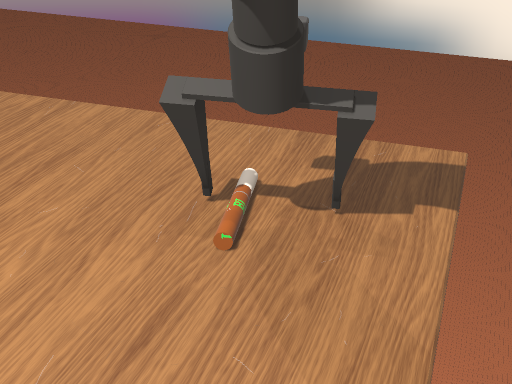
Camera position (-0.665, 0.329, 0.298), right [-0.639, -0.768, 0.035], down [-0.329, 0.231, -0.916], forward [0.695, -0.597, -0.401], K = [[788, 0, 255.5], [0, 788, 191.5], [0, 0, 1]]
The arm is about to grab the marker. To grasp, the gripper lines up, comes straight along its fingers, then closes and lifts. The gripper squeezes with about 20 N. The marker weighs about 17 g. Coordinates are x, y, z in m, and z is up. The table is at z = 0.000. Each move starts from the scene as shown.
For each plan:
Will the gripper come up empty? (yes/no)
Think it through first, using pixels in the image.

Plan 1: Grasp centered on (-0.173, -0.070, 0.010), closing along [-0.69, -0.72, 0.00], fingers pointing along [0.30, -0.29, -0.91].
Open fingertips: (174, 199) and (297, 206)
Their height above the table: 0.010 m
Way in: clear.
The fingers overlap it by 0.009 m from their tips.
Width at the pads: 0.015 m
Once gripped, the pads press on it about 5° from head-on.
Weight: about 17 g
Center of mass: (237, 205)
The pads can hold that.
Answer: no

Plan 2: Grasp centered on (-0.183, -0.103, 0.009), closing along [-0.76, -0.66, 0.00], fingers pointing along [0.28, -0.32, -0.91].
Open fingertips: (212, 192) and (331, 204)
Their height above the table: 0.009 m
Way in: clear.
The fingers overlap it by 0.009 m from their tips.
Width at the pads: 0.016 m
Once gripped, the pads press on it about 15° from head-on.
Weight: about 17 g
Center of mass: (237, 205)
The pads can hold that.
Answer: no

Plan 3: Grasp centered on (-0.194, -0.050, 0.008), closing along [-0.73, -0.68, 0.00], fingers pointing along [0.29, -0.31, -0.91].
Open fingertips: (169, 212) and (296, 224)
Their height above the table: 0.008 m
Way in: clear.
The fingers overlap it by 0.011 m from their tips.
Width at the pads: 0.015 m
Once gripped, the pads press on it head-on.
Weight: about 17 g
Center of mass: (237, 205)
The pads can hold that.
Answer: no
